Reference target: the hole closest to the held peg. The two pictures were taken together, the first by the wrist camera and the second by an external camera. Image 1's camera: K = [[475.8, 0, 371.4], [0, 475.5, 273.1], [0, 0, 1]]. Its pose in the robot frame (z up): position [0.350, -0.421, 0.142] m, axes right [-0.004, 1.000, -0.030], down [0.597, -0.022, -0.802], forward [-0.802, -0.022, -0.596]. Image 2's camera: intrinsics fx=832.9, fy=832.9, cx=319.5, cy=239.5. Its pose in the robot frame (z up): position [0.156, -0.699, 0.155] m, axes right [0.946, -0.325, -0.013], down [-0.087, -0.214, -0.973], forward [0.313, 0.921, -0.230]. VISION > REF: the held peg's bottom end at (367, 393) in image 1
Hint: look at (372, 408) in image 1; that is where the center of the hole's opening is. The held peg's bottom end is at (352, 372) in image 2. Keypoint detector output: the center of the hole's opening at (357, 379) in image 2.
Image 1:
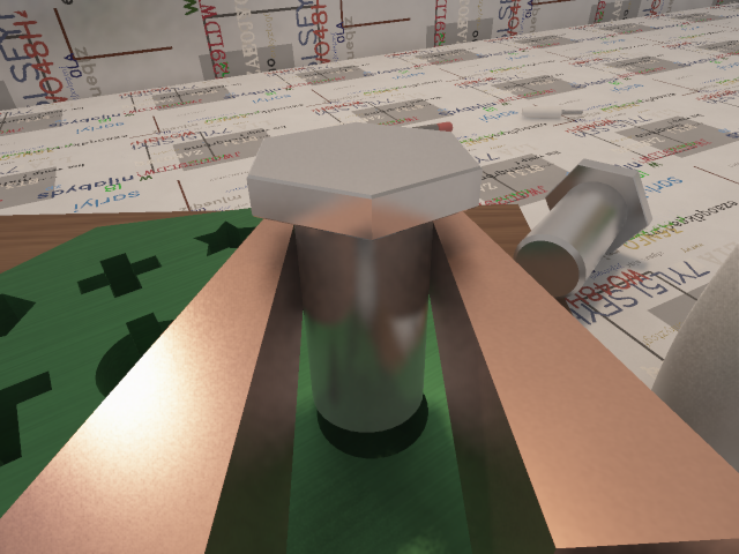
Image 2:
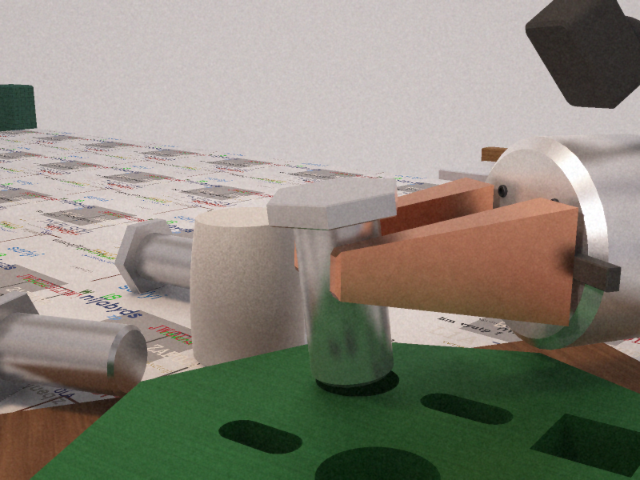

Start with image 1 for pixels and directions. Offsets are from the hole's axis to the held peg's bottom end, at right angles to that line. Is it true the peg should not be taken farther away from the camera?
Yes
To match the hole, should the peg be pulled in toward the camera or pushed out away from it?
Pulled in
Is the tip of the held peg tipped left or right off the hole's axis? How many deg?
1° left
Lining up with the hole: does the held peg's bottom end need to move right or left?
right
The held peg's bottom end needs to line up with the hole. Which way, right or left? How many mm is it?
1.1 mm right
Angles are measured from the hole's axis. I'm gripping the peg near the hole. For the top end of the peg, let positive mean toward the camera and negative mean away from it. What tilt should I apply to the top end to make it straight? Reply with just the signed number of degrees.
6
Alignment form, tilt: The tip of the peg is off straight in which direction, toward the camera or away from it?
The tip is off straight by 6° toward the camera.
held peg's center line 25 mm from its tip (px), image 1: (366, 322)
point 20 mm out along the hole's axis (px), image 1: (370, 359)
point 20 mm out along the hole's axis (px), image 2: (357, 329)
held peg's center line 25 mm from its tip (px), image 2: (346, 309)
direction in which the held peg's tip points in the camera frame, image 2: [0.11, 0.96, 0.24]
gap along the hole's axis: 3.8 mm
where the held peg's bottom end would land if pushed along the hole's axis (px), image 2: (352, 381)
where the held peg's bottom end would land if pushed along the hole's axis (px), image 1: (368, 401)
